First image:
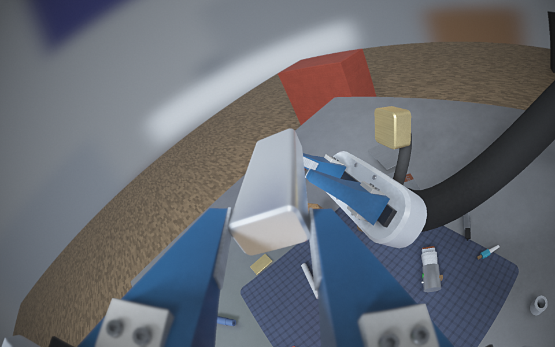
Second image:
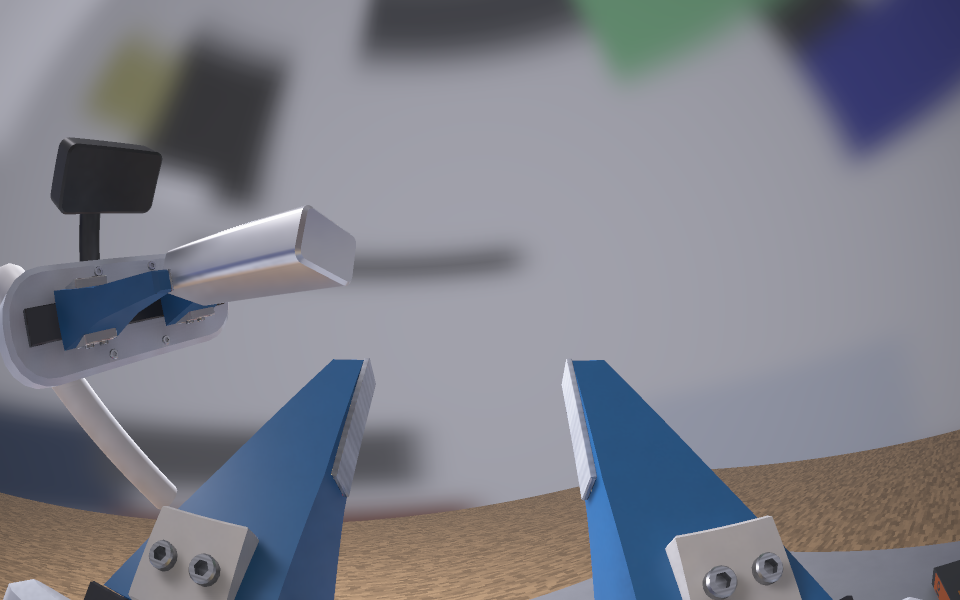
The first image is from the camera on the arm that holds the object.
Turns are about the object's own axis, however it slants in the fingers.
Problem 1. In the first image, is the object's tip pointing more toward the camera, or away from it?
away
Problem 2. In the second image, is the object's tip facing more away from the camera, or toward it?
toward
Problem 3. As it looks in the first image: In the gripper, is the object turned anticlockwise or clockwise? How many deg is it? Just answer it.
anticlockwise, 24°
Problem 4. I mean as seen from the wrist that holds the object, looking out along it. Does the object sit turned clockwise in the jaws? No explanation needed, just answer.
no
